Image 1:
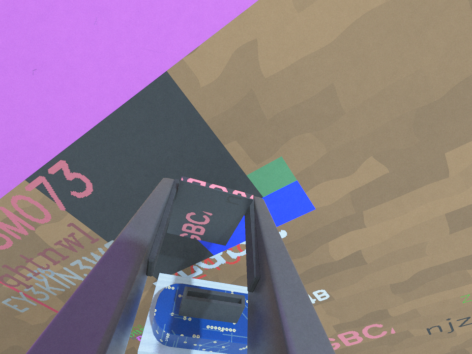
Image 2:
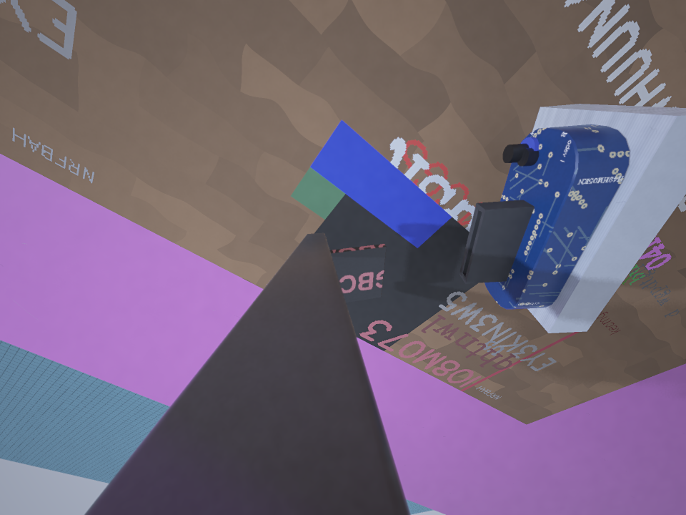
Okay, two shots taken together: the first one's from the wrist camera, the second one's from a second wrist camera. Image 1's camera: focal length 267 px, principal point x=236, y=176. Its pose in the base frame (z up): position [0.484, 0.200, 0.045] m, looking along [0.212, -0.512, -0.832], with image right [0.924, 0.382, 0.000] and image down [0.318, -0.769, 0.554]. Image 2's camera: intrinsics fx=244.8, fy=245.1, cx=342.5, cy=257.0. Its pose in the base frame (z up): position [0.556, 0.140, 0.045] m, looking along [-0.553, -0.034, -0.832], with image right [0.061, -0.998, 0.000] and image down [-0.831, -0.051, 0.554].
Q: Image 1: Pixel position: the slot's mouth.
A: x=215, y=296
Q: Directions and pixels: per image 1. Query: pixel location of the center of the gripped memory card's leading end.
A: x=197, y=237
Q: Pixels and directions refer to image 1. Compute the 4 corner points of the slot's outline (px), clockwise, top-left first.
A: x=188, y=290, x=241, y=298, x=241, y=303, x=187, y=295
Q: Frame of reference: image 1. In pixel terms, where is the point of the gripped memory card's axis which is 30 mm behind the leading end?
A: x=216, y=191
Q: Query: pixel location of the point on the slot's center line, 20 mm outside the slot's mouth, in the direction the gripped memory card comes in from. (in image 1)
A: x=225, y=268
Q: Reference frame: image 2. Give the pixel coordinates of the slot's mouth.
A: x=470, y=246
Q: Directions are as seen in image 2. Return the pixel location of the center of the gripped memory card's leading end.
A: x=382, y=272
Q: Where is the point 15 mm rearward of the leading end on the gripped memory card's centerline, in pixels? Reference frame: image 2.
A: x=345, y=277
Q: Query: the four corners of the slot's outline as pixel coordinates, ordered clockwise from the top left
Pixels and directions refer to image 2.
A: x=477, y=209, x=481, y=213, x=464, y=277, x=461, y=273
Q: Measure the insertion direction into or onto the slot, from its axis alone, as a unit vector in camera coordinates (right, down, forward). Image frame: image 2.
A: [1.00, -0.06, -0.04]
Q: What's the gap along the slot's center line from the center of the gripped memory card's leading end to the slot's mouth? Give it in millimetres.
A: 27.5 mm
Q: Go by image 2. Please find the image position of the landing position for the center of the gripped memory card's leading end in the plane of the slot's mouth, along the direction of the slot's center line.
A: x=455, y=267
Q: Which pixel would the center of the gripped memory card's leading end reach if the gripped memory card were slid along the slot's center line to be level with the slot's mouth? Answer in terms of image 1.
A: x=186, y=278
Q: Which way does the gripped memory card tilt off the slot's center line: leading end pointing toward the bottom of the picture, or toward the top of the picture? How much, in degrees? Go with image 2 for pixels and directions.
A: up, 4°
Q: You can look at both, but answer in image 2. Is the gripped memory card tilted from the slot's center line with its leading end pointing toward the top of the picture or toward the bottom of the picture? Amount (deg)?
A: up, 4°
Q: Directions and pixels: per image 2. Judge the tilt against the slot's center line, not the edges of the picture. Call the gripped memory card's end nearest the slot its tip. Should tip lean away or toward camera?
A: toward
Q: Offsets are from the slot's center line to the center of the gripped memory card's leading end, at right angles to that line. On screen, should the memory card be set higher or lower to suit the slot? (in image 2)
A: higher
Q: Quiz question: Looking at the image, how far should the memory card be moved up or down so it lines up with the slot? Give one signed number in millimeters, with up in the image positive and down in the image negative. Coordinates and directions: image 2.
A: +7.3 mm
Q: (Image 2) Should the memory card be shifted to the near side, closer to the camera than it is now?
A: Yes
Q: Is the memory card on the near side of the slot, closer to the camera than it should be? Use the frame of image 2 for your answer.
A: No
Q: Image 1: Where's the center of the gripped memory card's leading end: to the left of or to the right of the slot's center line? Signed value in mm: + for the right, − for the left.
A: -14.7
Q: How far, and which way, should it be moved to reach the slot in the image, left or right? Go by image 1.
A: 14.7 mm right
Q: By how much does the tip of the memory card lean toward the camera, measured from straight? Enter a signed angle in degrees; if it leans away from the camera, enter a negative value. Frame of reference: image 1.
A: -12°
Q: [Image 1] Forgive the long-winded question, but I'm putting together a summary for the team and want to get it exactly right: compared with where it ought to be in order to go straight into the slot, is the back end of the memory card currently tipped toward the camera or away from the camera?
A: Toward
